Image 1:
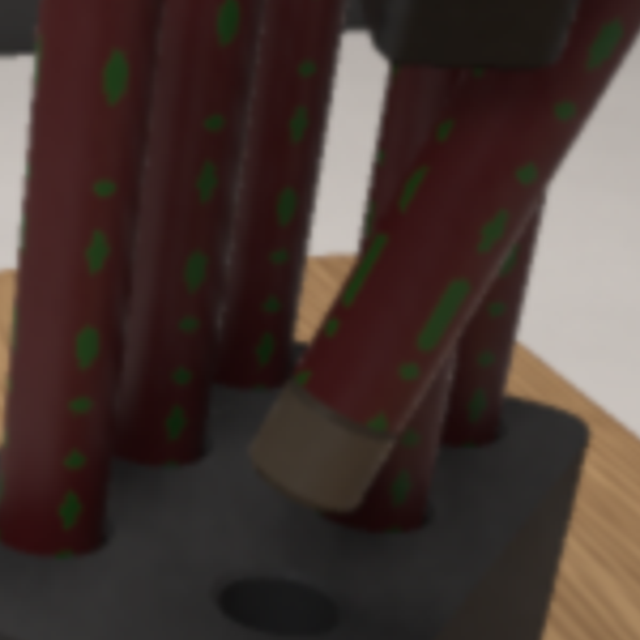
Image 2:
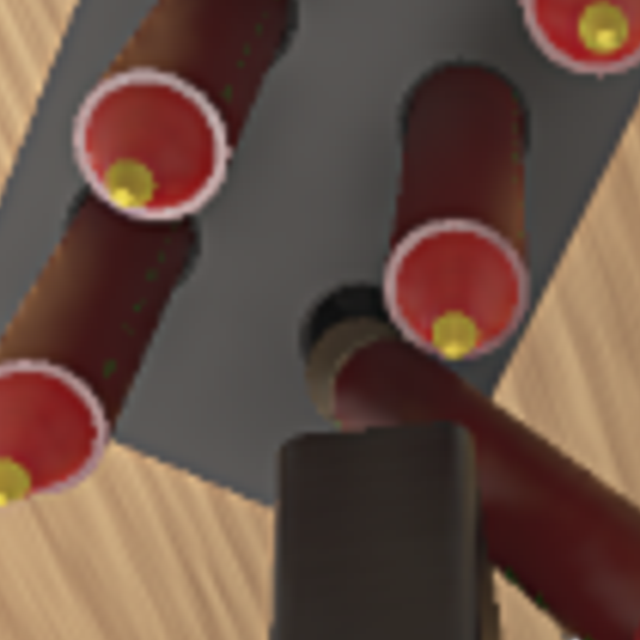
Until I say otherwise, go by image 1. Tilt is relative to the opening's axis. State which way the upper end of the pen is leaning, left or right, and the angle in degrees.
Right, 19.6 degrees
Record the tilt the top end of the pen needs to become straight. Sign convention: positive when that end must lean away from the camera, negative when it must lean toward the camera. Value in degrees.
-6.9°
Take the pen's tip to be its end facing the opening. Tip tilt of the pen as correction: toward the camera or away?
As correction, the tip should be tilted 6.9° away from the camera.
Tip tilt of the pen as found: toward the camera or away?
As found, the tip is tilted 6.9° toward the camera.
